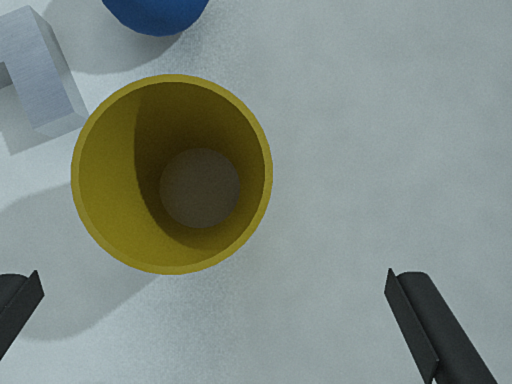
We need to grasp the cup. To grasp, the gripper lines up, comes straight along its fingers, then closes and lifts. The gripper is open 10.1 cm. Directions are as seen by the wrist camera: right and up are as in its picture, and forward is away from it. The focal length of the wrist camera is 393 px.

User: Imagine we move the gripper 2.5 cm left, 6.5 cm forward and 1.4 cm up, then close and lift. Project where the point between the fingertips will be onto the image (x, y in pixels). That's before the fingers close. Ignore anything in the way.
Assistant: [175, 217]

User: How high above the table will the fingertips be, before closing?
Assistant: 8.4 cm

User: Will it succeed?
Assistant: Yes.

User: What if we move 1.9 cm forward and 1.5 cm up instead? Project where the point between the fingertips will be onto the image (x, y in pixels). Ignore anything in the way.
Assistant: [220, 226]

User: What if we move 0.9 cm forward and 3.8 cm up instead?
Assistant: [217, 153]

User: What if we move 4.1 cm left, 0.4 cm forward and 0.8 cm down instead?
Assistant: [82, 304]
